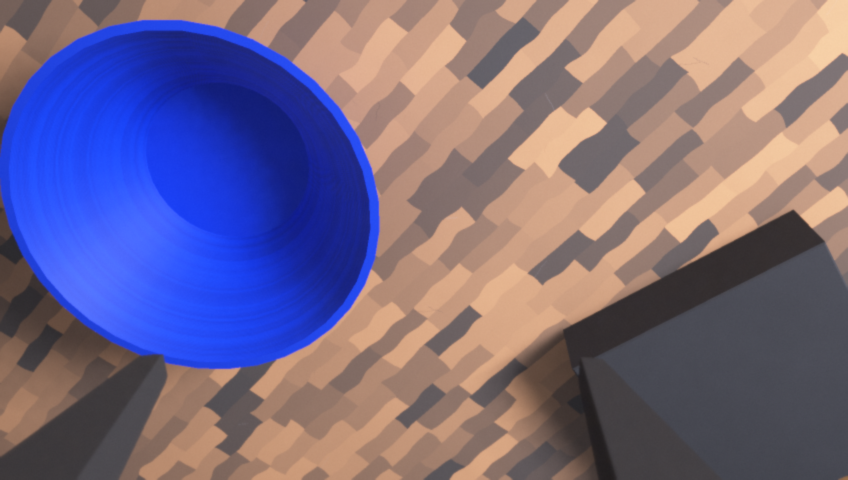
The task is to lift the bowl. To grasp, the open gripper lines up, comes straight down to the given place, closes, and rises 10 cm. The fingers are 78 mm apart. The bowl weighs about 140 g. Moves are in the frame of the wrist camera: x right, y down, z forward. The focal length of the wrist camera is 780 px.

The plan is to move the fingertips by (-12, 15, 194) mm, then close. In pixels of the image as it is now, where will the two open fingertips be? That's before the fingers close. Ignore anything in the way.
(285, 327) and (463, 328)

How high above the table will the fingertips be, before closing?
35 mm

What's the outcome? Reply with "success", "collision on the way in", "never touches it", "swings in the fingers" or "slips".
collision on the way in

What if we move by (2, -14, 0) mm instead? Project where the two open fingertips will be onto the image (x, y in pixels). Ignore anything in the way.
(178, 293) and (592, 295)

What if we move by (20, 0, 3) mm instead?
(275, 362) and (683, 366)

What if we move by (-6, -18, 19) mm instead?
(167, 265) and (533, 266)

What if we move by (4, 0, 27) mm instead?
(221, 345) and (571, 348)
